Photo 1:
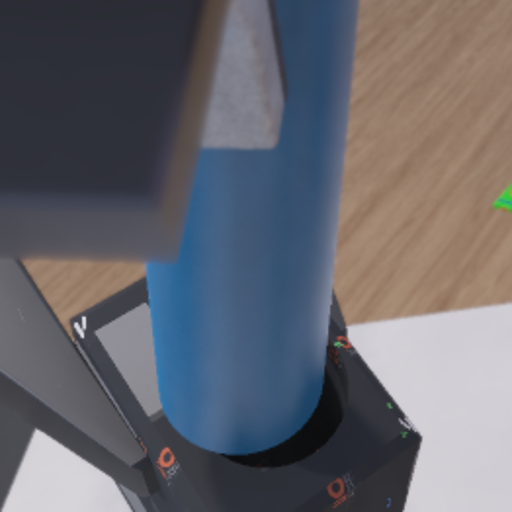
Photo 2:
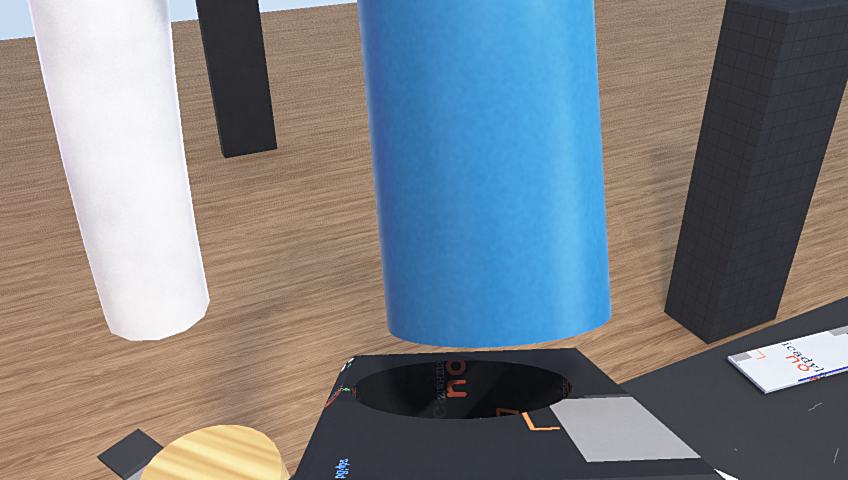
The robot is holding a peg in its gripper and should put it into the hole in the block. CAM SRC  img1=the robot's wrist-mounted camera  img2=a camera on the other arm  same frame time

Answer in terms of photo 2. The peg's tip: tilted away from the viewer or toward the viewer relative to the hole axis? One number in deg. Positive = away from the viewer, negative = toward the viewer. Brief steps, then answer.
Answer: If it were straight, the peg would be seen about 81° from end-on
It's seen about 77° from end-on
Its back end leans 81 - 77 = 4° toward the viewer, so its tip points away from the viewer
Answer: 4
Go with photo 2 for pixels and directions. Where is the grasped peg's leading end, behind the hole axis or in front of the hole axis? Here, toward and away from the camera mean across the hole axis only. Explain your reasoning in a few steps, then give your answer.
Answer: Photo 2: tip at (497, 317), hole at (460, 385)
Photo 1: tip at (241, 376), hole at (270, 389)
Let g be the gap along the axis, d the offset away from photo 2's camera, and s the offset to the right in photo 2
s ≈ 5.0 mm
In photo 2 it looks 8.6 mm out along the axis: 0.97 g + 0.26 d - 0.01 s = 8.6
In photo 1 it looks 2.4 mm out along the axis: 0.4 g - 0.81 d - 0.43 s = 2.4
Solving: g = 9.2 mm, d = -1.1 mm
Answer: In front
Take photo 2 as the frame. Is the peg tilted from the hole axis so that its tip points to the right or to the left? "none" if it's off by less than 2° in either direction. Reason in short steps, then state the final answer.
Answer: Tip at (497, 317)
30 mm back along its center line: (479, 82)
If it were straight, that would be at (490, 83)
The difference has a component of 11.5 px to the left
At about 7.95 px/mm, that's 11.5 / 7.95 = 1.4 mm
Its back end leans asin(1.4 / 30) = 3° that way, so its tip points to the right
Answer: Right
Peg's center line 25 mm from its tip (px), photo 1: (241, 299)
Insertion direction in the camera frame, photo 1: [-0.13, 0.64, 0.76]
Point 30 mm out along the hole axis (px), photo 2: (453, 158)
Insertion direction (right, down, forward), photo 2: [0.03, 1.00, 0.05]
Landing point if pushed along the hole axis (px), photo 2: (499, 386)
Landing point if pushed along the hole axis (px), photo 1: (242, 398)
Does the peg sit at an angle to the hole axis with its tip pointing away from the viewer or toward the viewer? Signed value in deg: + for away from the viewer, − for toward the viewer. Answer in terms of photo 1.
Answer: -4
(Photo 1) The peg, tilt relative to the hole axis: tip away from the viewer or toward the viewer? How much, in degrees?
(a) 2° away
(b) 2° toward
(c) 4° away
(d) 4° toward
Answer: d
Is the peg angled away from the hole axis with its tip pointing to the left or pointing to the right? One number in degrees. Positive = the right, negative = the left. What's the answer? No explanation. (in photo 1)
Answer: -1
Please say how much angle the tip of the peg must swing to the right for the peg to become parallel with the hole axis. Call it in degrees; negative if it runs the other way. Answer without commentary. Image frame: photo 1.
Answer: 1
